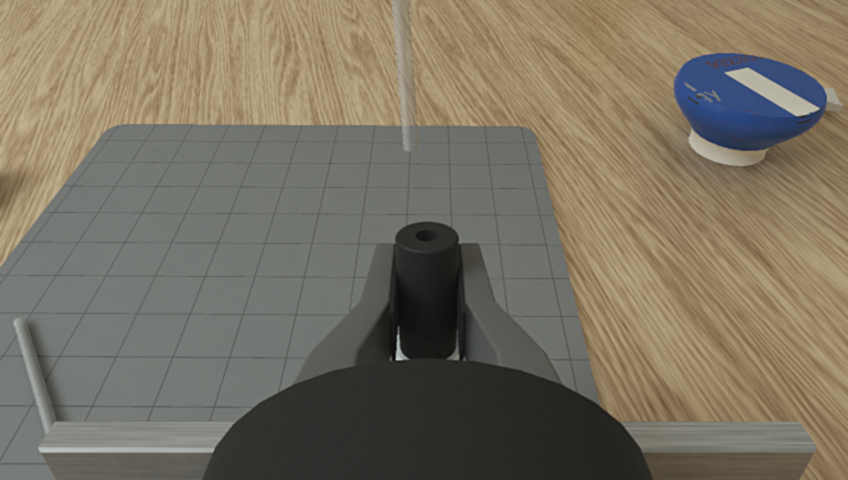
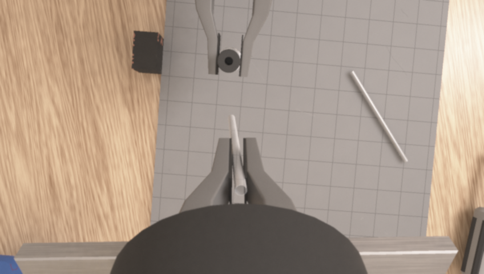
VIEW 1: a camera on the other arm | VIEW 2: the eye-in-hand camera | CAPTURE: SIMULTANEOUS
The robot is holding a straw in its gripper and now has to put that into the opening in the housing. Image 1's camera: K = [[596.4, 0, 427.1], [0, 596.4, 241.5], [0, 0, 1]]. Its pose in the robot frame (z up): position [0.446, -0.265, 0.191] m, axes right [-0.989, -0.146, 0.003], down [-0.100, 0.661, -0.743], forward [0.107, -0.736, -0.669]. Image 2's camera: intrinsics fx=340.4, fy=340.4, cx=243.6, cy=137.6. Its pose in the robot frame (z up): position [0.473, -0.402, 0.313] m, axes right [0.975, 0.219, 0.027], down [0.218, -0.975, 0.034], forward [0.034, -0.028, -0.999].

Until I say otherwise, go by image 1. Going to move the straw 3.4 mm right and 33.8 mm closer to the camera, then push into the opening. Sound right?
No. Swing the straw's rear end 3.0 degrees right and 3.8 degrees closer to the camera, pivoting on its tip. Then make that move, and push it straight in.
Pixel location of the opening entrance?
[426, 235]
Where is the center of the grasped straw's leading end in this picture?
[411, 148]
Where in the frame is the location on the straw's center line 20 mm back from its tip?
[405, 72]
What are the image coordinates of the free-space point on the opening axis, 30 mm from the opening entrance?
[425, 103]
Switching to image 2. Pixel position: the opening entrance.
[228, 61]
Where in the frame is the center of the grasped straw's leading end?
[231, 117]
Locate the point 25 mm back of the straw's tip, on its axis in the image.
[232, 129]
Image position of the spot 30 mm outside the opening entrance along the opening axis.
[227, 62]
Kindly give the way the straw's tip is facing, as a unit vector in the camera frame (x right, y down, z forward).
[-0.07, -0.31, 0.95]
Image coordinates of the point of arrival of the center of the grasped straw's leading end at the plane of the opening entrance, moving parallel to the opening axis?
[231, 115]
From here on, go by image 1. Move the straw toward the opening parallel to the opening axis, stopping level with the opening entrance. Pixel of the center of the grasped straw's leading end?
[412, 175]
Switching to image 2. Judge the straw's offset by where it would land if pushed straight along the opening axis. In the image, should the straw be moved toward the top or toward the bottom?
Top
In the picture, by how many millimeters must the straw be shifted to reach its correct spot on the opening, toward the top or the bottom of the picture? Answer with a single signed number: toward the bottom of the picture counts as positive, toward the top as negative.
-33.9 mm
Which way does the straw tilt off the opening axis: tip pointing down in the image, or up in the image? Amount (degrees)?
4.0 degrees up
